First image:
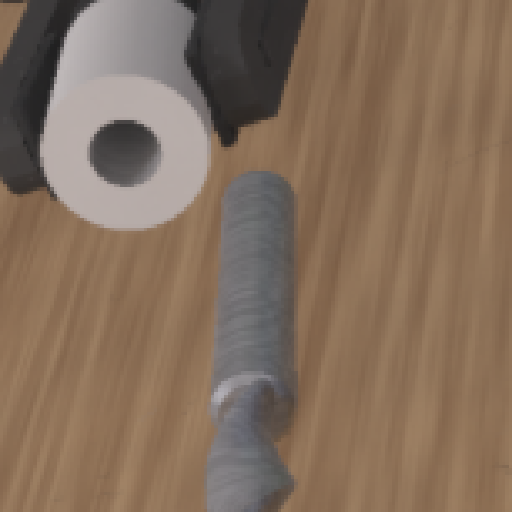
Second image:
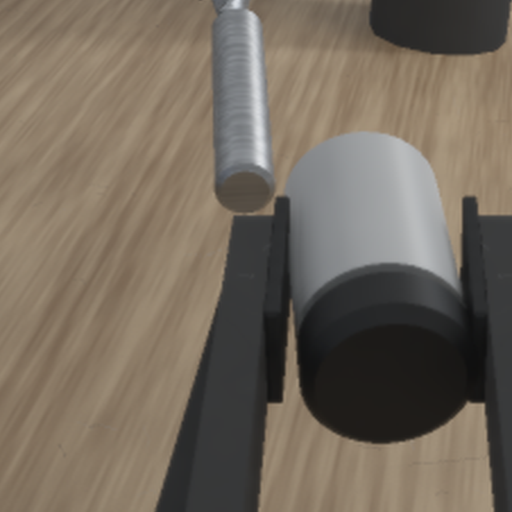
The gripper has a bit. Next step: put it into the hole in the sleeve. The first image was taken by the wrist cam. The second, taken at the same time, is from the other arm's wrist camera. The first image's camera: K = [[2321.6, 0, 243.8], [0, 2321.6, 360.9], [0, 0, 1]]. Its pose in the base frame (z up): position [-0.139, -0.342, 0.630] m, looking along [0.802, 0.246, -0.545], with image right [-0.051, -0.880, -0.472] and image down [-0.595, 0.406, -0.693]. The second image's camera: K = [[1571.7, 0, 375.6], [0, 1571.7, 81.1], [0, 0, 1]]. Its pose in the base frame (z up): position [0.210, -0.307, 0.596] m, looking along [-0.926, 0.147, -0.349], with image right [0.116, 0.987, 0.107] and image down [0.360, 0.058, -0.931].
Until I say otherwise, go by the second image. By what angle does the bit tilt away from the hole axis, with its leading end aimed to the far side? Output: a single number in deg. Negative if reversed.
0
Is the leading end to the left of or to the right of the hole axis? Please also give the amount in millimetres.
12.7 mm left
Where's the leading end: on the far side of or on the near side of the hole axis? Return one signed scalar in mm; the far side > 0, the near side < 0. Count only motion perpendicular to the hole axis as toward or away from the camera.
4.3
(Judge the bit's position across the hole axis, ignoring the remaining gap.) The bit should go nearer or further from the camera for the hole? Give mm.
Nearer, 4.3 mm.
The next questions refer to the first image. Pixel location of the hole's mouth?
[125, 153]
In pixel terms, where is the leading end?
[259, 200]
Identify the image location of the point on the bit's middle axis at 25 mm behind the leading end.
[255, 325]
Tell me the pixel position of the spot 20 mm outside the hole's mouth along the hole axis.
[111, 243]
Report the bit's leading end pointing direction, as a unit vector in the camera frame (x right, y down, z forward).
[0.02, -0.49, 0.87]
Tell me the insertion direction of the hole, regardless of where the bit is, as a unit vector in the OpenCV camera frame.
[0.02, -0.49, 0.87]
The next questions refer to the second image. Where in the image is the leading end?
[245, 191]
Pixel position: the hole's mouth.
[360, 197]
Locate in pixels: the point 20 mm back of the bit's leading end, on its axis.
[240, 103]
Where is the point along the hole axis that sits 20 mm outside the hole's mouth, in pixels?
[345, 104]
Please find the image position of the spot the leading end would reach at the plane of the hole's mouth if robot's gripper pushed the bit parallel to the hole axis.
[247, 242]
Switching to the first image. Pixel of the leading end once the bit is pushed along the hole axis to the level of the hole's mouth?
[261, 157]
